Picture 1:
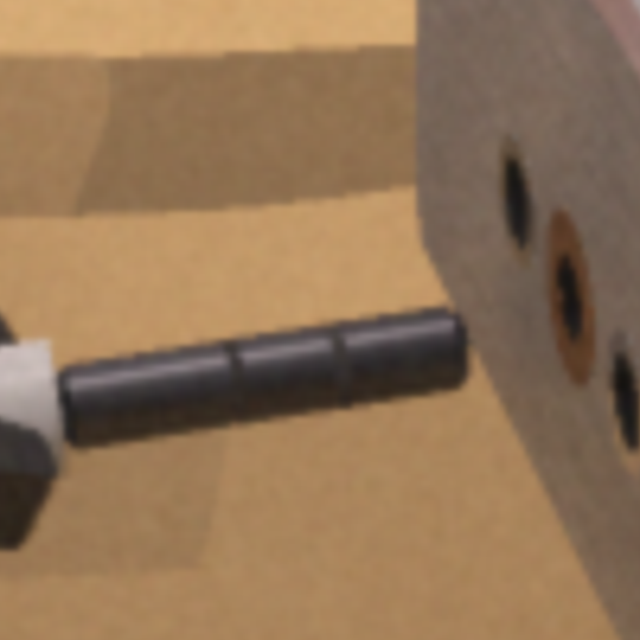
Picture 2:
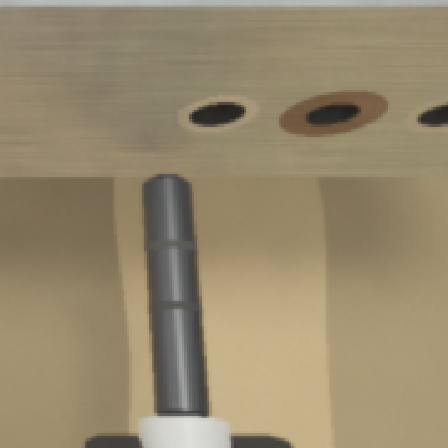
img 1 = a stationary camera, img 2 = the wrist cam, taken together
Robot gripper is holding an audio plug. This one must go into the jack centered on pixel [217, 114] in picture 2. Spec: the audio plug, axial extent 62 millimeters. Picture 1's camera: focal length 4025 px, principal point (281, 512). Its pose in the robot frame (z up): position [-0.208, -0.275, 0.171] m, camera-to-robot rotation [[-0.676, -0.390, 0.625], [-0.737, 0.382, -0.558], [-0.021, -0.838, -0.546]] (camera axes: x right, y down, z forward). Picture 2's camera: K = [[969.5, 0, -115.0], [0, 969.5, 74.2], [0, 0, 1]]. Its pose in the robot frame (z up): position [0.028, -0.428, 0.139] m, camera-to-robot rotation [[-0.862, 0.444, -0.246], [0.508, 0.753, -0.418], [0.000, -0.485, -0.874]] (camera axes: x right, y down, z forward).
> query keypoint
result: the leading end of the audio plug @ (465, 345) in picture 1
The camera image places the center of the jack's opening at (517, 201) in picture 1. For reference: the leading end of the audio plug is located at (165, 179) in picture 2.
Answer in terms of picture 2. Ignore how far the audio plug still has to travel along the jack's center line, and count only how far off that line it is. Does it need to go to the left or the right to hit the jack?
right
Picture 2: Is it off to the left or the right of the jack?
left
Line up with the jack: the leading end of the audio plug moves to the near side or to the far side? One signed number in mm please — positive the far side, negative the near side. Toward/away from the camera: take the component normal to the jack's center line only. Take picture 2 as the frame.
-11.4
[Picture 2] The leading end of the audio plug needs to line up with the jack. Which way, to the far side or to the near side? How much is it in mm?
11.4 mm to the near side
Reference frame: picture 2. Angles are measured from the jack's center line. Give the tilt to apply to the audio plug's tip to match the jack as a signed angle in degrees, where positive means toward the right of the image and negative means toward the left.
-4°
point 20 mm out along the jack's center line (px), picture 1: (239, 236)
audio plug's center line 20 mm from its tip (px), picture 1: (194, 388)
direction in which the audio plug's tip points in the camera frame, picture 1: [0.98, -0.16, 0.08]
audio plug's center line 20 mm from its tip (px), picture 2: (176, 335)
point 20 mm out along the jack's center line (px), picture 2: (247, 276)
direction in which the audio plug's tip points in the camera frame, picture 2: [0.05, -0.90, 0.42]
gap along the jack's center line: 2.9 mm
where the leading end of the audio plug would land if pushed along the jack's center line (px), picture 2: (162, 159)
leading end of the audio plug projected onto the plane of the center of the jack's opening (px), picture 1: (504, 340)
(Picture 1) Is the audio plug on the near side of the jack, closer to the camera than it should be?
No
